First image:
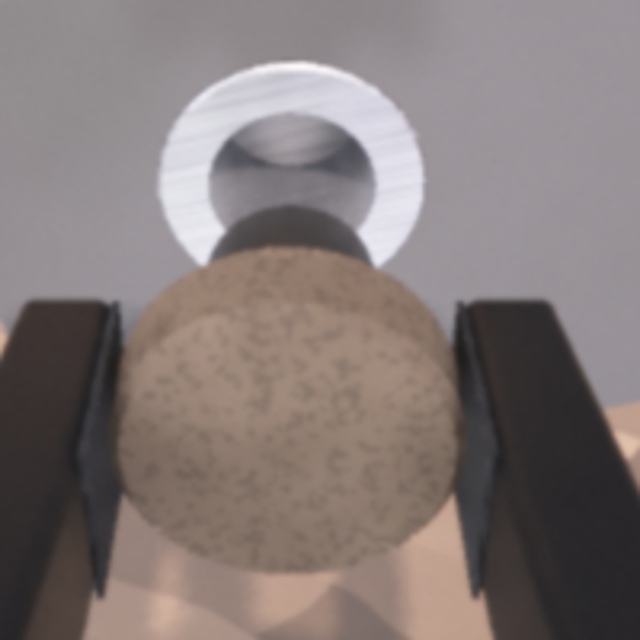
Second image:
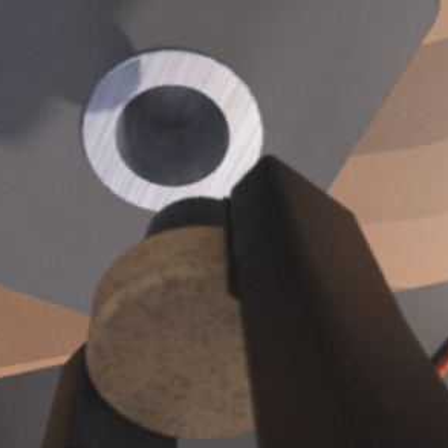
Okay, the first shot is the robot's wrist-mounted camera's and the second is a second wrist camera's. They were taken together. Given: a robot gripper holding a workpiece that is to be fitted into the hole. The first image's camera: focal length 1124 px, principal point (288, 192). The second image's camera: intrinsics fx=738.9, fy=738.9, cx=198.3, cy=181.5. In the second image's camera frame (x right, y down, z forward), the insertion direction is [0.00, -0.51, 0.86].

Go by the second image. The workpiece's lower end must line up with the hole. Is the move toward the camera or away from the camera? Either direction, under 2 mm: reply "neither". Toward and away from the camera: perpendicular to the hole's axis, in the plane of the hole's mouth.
Toward
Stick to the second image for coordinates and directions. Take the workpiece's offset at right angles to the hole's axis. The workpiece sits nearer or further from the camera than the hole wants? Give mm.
Further, 3.4 mm.
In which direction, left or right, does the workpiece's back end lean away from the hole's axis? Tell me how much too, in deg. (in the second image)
Right, 1 degree
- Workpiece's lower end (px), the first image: (290, 277)
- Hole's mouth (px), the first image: (292, 188)
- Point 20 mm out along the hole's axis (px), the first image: (292, 282)
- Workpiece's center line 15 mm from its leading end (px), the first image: (288, 373)
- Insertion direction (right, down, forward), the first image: [0.00, -0.51, 0.86]
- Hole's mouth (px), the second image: (172, 137)
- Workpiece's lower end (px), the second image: (199, 242)
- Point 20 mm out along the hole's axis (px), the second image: (168, 195)
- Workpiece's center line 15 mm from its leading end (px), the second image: (201, 307)
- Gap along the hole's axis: 27.8 mm
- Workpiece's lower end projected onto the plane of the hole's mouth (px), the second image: (199, 155)
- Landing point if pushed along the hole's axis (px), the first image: (290, 145)
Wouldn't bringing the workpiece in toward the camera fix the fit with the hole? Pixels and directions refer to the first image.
No
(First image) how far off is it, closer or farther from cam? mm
closer, 6.1 mm
